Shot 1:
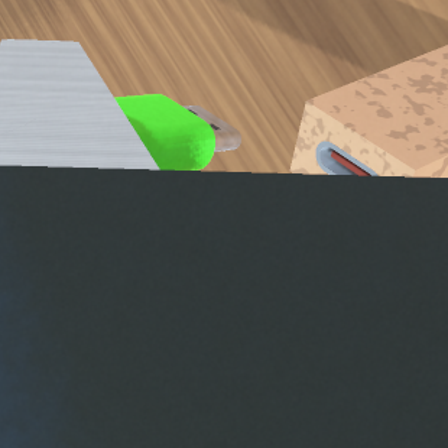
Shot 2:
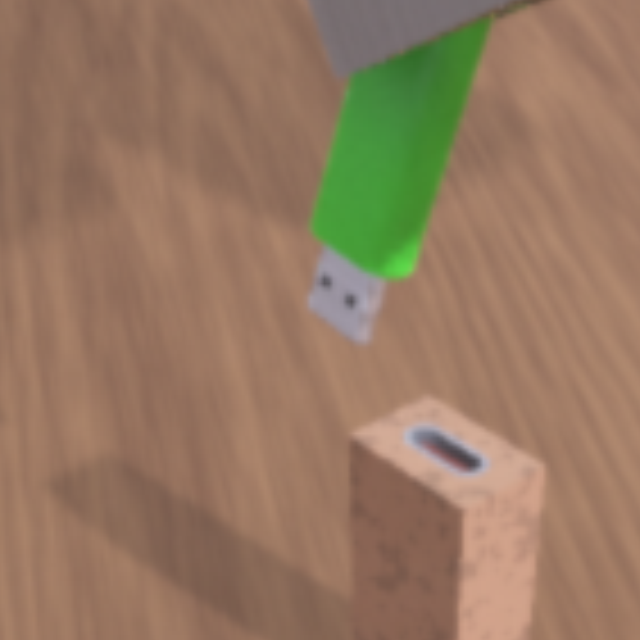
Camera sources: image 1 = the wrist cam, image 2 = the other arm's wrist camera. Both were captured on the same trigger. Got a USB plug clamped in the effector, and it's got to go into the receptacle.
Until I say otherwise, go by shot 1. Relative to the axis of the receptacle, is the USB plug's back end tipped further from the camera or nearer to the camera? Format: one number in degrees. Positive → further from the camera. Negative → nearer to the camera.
-17
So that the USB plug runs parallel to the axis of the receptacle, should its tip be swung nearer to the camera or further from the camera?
nearer
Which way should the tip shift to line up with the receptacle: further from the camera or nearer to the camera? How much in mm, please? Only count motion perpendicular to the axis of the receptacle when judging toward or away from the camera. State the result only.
nearer, 10.5 mm
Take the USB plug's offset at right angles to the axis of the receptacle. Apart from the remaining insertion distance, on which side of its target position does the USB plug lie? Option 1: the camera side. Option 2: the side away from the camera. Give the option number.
2
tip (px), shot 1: x=215, y=126
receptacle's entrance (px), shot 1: x=348, y=170
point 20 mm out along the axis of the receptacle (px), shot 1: x=215, y=230
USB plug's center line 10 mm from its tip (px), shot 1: x=162, y=133
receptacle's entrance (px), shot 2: x=445, y=450
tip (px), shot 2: x=338, y=324
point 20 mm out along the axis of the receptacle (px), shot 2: x=454, y=241
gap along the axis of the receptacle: 6.5 mm
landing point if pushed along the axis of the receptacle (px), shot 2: x=339, y=386
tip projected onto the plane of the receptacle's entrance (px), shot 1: x=255, y=111
